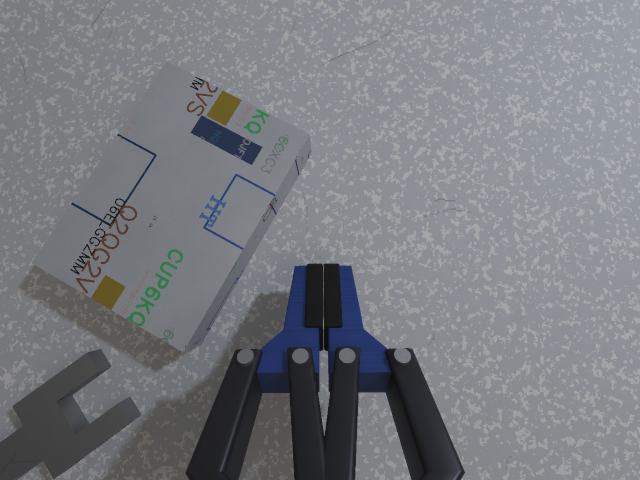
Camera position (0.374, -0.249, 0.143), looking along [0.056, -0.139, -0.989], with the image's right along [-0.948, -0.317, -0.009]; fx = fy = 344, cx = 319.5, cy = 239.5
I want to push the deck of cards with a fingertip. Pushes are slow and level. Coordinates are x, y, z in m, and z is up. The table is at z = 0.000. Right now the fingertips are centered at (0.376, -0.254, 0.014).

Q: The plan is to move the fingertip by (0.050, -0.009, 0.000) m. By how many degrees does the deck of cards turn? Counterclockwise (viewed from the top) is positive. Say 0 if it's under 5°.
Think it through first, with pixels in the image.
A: The push goes from (323, 276) to (205, 213).
In the image, it goes mostly left.
The center of mass is at (184, 203). Projected to the push's height, it's at (178, 200).
The push's line passes through the center of mass.
Pushing left, through the center of mass, slides it with almost no turn.
Answer: 0

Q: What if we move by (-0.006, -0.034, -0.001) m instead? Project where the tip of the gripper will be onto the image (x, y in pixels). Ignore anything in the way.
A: (365, 197)

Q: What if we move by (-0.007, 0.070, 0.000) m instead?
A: (278, 478)
